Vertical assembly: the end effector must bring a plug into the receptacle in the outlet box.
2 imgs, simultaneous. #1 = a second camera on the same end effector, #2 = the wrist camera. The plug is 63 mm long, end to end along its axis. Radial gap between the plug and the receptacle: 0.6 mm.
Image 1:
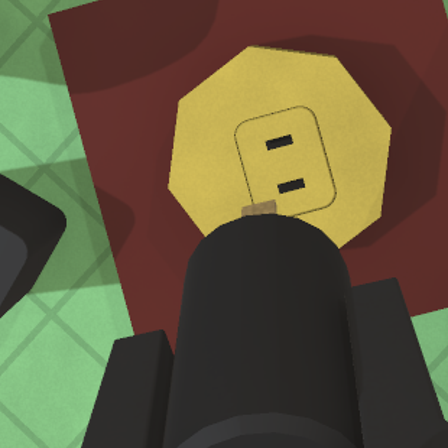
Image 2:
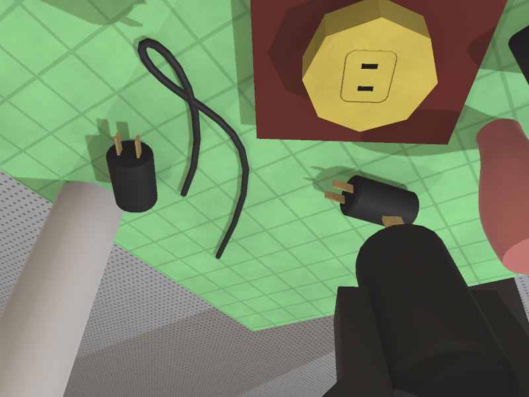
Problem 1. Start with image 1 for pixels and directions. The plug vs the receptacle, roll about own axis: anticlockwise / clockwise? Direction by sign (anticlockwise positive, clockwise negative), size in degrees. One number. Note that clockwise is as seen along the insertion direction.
-1

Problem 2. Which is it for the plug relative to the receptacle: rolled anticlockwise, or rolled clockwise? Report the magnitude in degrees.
clockwise, 1°

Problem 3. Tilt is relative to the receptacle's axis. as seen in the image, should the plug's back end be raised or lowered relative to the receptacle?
it should be raised.

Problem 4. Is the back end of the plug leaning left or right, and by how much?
Right, 3°

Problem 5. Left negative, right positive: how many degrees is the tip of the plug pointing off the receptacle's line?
-3°

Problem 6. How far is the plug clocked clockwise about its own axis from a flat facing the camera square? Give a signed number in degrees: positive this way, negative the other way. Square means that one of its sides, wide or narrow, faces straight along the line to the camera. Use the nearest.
-15
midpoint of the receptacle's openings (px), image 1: (285, 164)
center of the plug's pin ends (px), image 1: (268, 233)
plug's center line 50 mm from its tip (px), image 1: (269, 436)
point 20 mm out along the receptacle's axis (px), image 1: (282, 175)
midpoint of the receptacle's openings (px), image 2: (367, 77)
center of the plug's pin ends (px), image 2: (388, 232)
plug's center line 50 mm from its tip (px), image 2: (431, 345)
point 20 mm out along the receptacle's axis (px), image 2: (371, 104)
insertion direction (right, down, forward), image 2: [0.06, -0.77, 0.63]
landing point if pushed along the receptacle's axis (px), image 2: (367, 78)
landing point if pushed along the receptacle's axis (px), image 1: (285, 163)
